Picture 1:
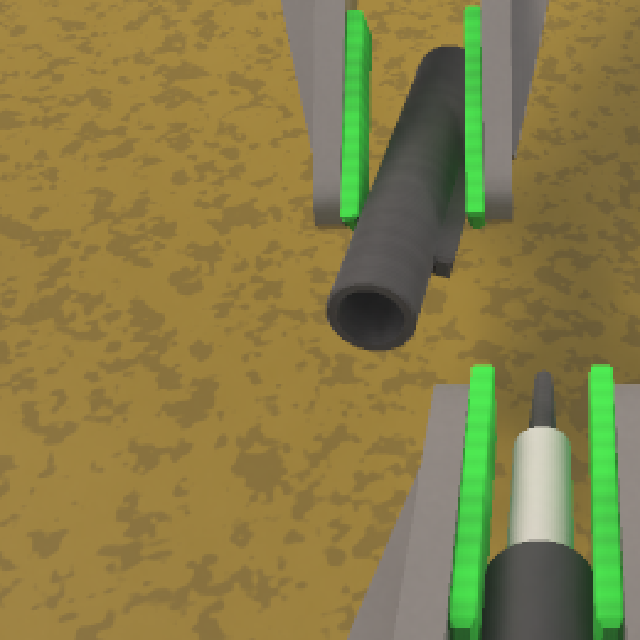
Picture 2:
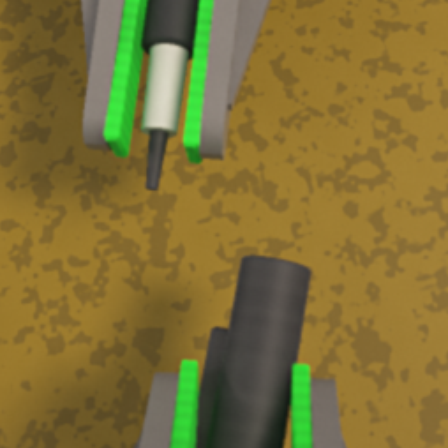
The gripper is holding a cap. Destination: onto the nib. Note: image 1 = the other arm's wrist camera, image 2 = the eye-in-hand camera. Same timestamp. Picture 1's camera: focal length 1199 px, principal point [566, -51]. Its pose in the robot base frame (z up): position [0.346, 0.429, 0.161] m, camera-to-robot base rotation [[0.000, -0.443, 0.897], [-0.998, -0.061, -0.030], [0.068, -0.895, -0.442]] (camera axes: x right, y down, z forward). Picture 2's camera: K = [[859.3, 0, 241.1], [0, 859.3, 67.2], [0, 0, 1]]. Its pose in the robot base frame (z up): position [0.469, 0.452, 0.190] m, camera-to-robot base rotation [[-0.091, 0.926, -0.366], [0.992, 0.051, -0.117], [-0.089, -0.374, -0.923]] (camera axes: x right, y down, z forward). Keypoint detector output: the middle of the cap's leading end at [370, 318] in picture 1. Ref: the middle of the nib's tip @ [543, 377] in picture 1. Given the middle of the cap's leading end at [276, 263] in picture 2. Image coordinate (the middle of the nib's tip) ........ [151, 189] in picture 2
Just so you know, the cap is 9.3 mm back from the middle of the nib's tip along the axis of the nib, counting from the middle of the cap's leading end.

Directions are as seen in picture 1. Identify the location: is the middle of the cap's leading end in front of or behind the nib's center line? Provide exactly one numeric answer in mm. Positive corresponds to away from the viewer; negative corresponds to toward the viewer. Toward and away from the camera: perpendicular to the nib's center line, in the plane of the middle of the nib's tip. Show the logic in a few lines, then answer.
Picture 1: leading end at [370, 318], nib at [543, 377]
Picture 2: leading end at [276, 263], nib at [151, 189]
Let g be the gap along the axis, d the offset away from picture 1's camera, and s the offset to the right in picture 1
s ≈ -19.4 mm
In picture 1 it looks 5.9 mm out along the axis: 0.72 g - 0.69 d - 0.07 s = 5.9
In picture 2 it looks 8.6 mm out along the axis: 0.98 g + 0.21 d + 0.06 s = 8.6
Solving: g = 9.3 mm, d = 3.1 mm
Answer: 3.1

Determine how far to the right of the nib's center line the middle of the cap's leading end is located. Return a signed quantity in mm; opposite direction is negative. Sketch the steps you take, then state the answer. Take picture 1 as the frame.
Leading end at [370, 318], nib at [543, 377]
Gap along the axis ≈ 9.3 mm
Pushed straight on, it lands at [357, 381]
Its miss has a component of 184.7 px to the left
Scale that way ≈ 9.53 px/mm
Offset = 184.7 / 9.53 = 19.4 mm
Answer: -19.4

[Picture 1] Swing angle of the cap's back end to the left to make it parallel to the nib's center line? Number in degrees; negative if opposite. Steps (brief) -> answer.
Leading end at [370, 318]
50 mm back along its center line: [451, 79]
If it were straight, that would be at [419, 78]
The difference has a component of 31.8 px to the right
At about 6.71 px/mm, that's 31.8 / 6.71 = 4.7 mm
Its back end leans asin(4.7 / 50) = 5° that way, so its leading end points to the left
Answer: 5
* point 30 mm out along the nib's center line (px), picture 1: [547, 197]
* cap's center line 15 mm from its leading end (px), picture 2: [258, 370]
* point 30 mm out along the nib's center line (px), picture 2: [123, 401]
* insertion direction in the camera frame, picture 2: [0.09, -0.93, 0.37]
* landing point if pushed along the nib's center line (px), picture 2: [281, 201]

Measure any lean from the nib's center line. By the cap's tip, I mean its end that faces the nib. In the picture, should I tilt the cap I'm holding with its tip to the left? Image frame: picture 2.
Yes

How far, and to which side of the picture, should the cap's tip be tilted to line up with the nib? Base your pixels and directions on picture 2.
5° to the left
